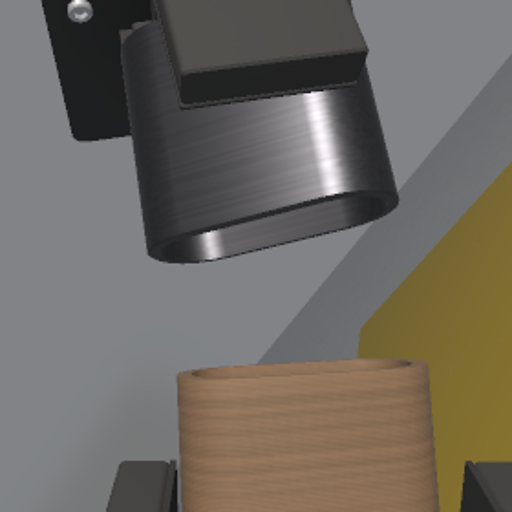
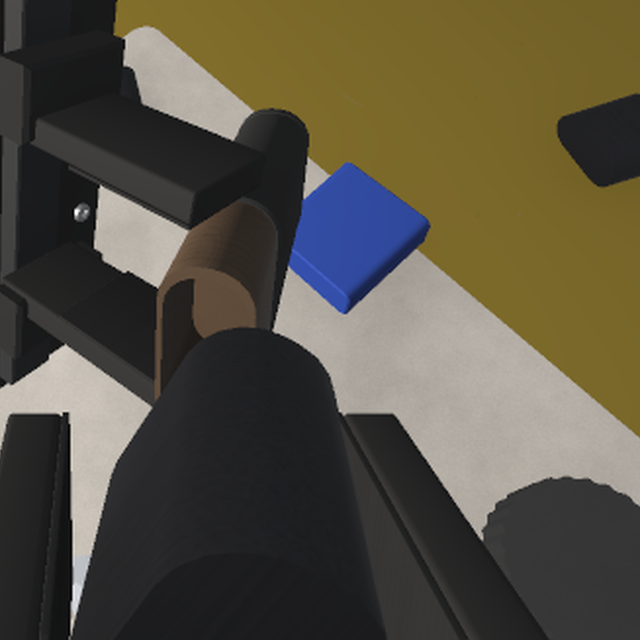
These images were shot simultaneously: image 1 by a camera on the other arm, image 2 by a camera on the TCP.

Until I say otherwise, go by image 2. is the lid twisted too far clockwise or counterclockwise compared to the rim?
clockwise

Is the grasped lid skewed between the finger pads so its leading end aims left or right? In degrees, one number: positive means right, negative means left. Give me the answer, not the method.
11

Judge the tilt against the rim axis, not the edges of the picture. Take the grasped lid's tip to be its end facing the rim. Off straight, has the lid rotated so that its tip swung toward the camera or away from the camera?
Away from the camera

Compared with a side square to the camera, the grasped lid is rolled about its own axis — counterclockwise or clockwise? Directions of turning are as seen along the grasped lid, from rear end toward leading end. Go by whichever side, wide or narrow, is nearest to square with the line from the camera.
clockwise

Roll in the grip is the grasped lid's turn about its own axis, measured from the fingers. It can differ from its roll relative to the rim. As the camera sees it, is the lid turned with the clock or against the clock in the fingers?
with

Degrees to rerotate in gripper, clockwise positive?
-27°

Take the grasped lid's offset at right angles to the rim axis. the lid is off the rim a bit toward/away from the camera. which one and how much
toward, 3 mm

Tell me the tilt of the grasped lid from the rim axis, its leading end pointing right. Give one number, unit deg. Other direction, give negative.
-8
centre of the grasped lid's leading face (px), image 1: (270, 232)
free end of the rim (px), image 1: (301, 367)
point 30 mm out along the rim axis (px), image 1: (289, 152)
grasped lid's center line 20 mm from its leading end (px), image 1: (247, 111)
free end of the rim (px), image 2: (202, 359)
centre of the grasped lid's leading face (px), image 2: (216, 445)
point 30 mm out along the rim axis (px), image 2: (148, 506)
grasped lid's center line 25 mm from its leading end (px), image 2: (207, 616)
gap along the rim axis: 19 mm
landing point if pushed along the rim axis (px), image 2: (241, 356)
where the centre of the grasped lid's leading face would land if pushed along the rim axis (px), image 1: (277, 364)

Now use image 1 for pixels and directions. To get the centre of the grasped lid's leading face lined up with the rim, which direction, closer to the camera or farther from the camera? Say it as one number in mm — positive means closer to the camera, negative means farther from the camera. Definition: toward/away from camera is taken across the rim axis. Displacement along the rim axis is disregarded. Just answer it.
6

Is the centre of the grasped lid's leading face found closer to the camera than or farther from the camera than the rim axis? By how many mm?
farther, 6 mm
